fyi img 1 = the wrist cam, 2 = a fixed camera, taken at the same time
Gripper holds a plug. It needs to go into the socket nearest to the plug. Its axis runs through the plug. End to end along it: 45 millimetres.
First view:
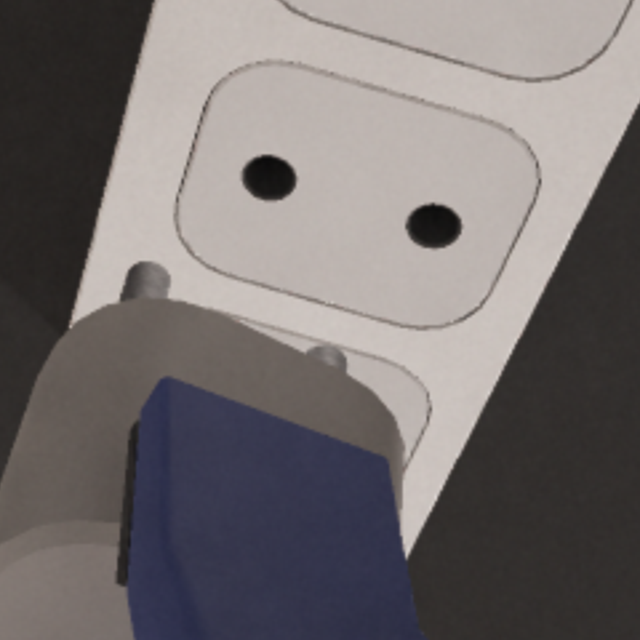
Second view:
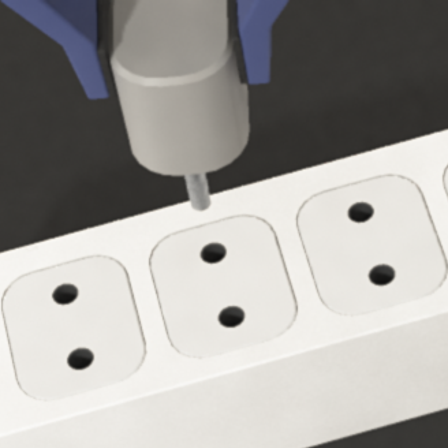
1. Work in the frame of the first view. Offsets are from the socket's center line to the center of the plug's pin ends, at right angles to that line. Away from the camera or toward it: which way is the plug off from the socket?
toward
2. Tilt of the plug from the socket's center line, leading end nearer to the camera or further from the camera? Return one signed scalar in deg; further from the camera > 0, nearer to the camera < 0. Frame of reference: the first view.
2
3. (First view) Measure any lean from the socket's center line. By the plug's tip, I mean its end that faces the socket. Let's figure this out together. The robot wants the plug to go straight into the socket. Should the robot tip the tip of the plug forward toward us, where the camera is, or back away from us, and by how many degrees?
Forward toward us, 2 degrees.
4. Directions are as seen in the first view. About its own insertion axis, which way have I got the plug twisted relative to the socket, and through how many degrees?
Clockwise, through 11 degrees.
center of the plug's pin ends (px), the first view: (238, 318)
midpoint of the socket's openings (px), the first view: (351, 202)
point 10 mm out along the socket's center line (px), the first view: (344, 256)
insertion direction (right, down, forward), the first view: [0.16, -0.61, 0.77]
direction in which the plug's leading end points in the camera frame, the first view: [0.15, -0.58, 0.80]
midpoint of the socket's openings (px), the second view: (222, 284)
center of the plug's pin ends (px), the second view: (200, 171)
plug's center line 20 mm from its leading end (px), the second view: (187, 108)
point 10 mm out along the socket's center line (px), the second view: (214, 257)
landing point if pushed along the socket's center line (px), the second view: (221, 249)
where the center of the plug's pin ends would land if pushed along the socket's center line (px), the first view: (269, 162)
